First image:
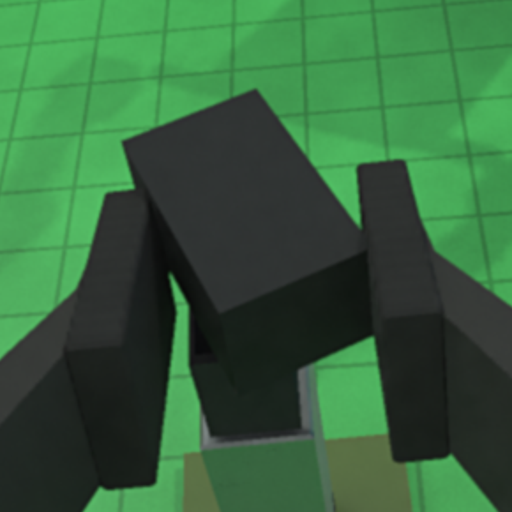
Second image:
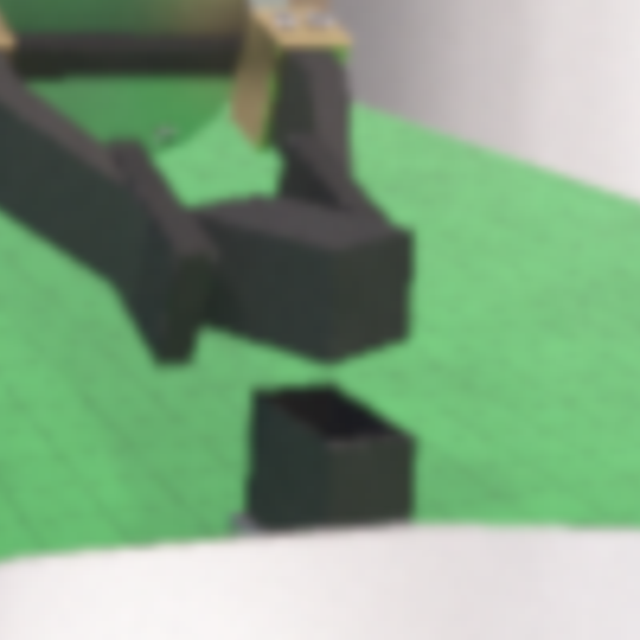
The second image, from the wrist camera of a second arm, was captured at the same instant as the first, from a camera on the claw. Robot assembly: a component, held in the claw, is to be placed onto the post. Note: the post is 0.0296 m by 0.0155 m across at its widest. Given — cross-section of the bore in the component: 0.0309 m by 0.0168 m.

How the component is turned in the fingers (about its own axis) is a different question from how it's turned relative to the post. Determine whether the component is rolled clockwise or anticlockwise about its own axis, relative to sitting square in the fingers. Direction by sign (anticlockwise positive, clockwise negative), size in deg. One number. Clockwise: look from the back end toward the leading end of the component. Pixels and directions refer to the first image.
22.7
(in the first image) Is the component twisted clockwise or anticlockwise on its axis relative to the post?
anticlockwise
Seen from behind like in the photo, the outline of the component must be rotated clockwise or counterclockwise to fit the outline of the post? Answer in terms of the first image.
clockwise
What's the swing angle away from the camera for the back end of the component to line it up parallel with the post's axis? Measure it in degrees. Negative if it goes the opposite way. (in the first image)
-0.6
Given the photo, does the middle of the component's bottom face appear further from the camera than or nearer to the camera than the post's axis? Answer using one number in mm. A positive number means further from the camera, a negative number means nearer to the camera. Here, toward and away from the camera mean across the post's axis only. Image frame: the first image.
-9.2
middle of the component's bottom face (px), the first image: (255, 279)
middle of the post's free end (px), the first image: (236, 284)
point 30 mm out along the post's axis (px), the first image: (206, 150)
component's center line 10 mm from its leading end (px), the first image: (247, 234)
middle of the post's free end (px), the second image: (331, 411)
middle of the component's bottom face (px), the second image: (288, 330)
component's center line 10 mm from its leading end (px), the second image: (291, 270)
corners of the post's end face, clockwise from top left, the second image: (249, 388), (330, 379), (418, 436), (331, 447)
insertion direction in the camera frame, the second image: [-0.05, 1.00, 0.04]
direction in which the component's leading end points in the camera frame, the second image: [-0.05, 1.00, 0.05]
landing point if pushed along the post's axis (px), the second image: (284, 397)
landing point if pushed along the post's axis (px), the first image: (264, 325)
